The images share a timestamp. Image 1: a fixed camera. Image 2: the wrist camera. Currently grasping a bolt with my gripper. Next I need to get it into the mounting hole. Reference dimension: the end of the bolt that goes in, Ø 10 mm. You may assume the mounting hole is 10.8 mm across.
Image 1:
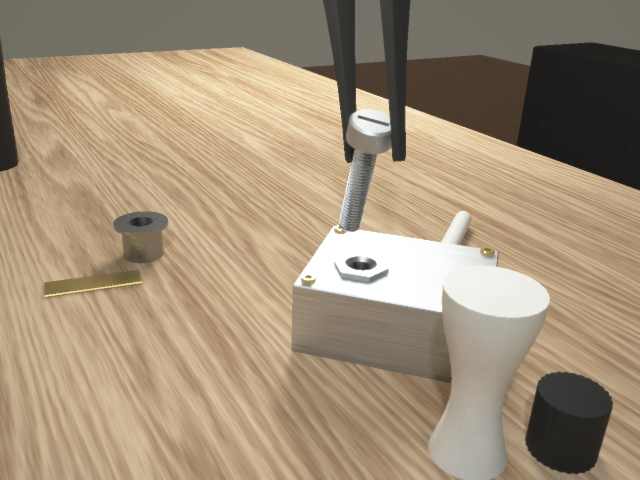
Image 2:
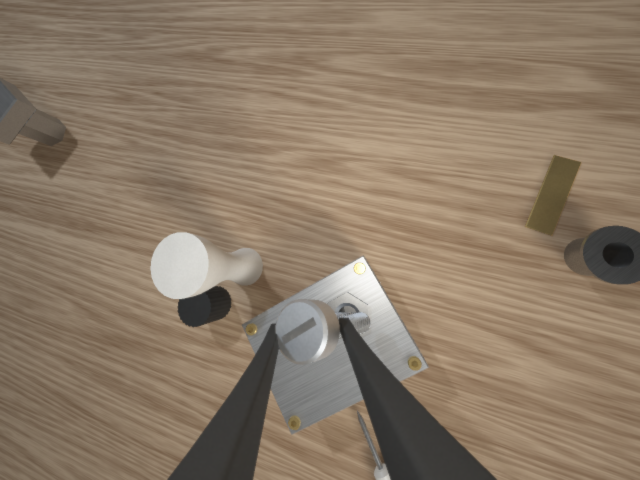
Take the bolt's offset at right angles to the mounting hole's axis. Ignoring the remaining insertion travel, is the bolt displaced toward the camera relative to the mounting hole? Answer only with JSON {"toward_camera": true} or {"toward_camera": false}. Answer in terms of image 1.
{"toward_camera": false}
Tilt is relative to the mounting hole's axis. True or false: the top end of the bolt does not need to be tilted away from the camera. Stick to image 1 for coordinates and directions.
False
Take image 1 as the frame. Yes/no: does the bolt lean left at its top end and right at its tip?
no
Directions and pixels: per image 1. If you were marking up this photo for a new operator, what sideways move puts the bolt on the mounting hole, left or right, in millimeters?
Right, 6.6 mm
